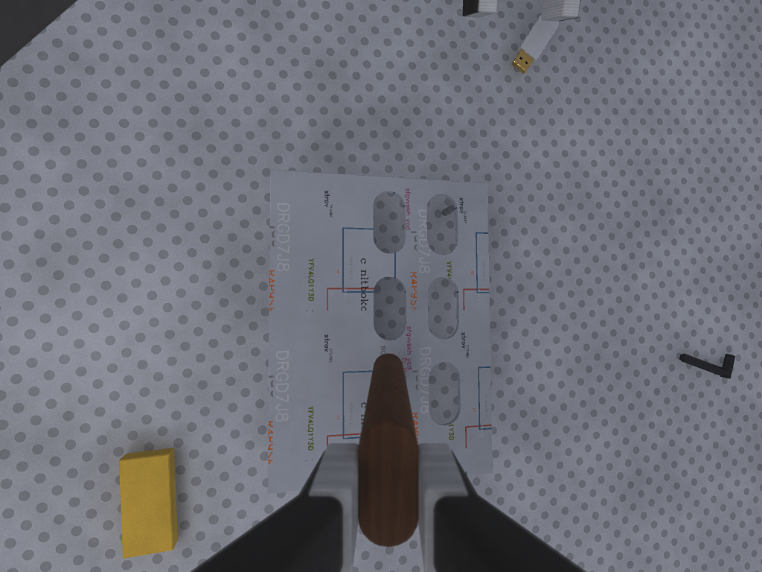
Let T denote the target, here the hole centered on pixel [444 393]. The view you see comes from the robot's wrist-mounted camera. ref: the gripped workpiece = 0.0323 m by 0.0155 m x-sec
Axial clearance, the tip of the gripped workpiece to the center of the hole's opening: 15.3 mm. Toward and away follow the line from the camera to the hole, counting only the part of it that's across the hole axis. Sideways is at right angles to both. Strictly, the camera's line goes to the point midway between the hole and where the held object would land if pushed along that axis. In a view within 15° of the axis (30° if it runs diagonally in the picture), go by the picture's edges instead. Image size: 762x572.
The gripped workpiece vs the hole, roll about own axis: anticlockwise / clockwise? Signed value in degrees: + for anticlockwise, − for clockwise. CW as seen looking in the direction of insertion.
0

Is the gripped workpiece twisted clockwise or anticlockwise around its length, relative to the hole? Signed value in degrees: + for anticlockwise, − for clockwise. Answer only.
0

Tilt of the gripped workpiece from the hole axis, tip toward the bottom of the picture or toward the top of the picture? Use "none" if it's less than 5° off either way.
up

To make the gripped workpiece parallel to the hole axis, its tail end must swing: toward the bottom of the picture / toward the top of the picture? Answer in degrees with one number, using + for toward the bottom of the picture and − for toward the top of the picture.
-9

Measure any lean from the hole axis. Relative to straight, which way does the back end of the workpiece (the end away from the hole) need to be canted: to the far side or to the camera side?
Far side

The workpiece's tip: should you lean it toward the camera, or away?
toward

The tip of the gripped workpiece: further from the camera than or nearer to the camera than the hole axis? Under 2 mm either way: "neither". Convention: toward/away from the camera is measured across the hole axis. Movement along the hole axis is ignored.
nearer

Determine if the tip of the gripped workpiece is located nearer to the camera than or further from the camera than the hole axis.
nearer
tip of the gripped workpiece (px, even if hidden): (388, 384)
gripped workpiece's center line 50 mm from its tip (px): (388, 410)
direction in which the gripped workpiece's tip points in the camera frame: [0.00, 0.00, 1.00]
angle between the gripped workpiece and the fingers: 0°
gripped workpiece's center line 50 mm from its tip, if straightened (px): (415, 402)
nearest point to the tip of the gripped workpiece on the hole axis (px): (454, 398)
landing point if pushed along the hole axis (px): (382, 380)
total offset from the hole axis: 37 mm
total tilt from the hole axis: 13°
